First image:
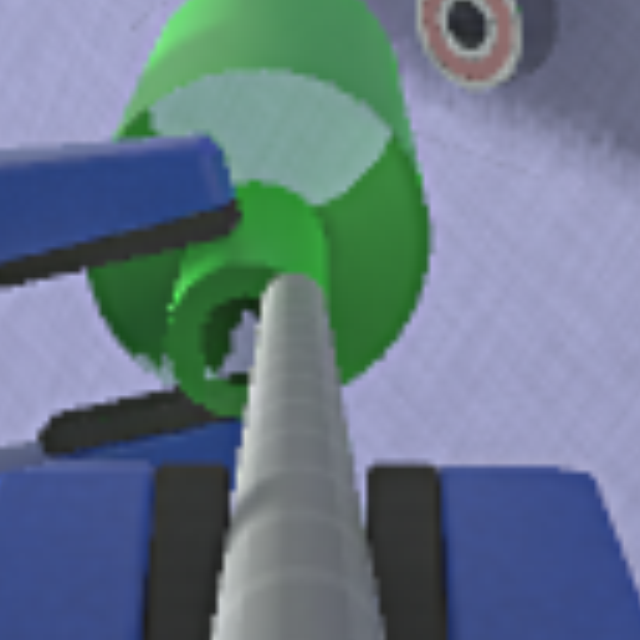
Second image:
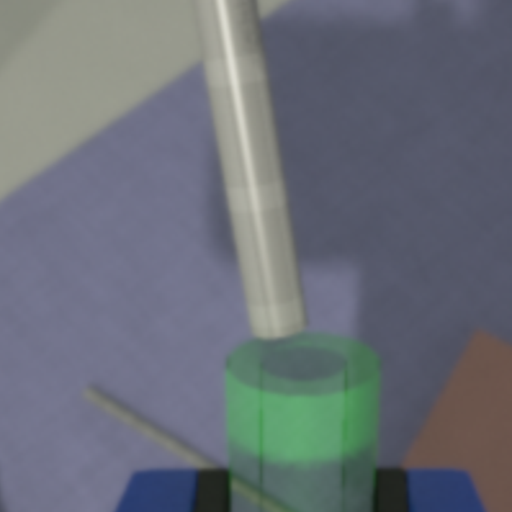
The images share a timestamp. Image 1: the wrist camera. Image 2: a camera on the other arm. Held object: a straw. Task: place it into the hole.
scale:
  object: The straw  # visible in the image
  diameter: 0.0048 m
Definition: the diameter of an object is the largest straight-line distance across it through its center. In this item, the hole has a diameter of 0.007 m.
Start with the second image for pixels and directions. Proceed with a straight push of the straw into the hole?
No. Tilt the straw's back end 9 deg right and 3 deg toward the camera, pivoting on its tip. Shift the straw 1.9 mm right and 4.3 mm toward the camera. Then guide it straight in.
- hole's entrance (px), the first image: (246, 341)
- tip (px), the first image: (294, 304)
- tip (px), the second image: (279, 327)
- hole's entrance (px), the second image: (303, 361)
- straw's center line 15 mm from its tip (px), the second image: (249, 147)
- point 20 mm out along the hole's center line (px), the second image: (306, 107)
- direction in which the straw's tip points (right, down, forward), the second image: [0.12, 0.93, 0.34]
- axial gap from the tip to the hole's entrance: 1.1 mm
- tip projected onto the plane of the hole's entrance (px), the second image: (279, 339)
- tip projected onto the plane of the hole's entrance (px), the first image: (294, 301)
